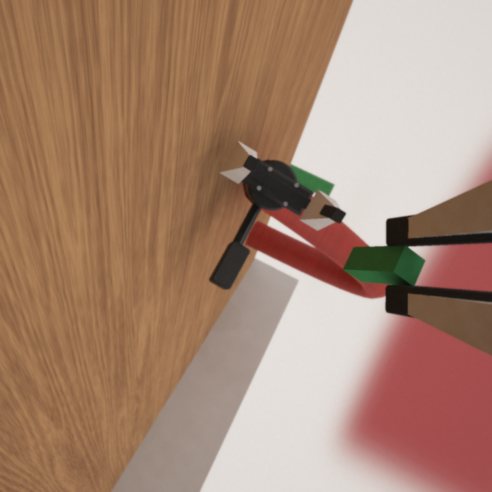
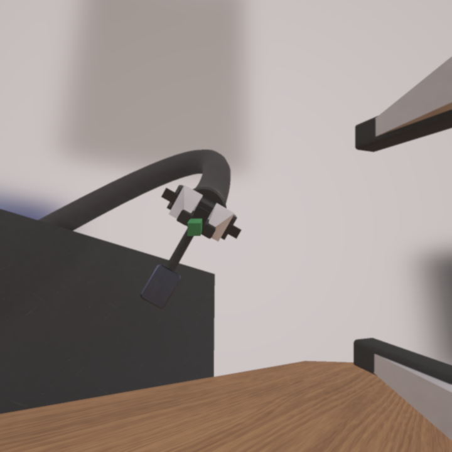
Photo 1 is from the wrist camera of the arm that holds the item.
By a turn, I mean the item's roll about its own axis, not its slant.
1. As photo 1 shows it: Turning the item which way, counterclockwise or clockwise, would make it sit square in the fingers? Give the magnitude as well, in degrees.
28.8 degrees counterclockwise

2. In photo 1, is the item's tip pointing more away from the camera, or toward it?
away
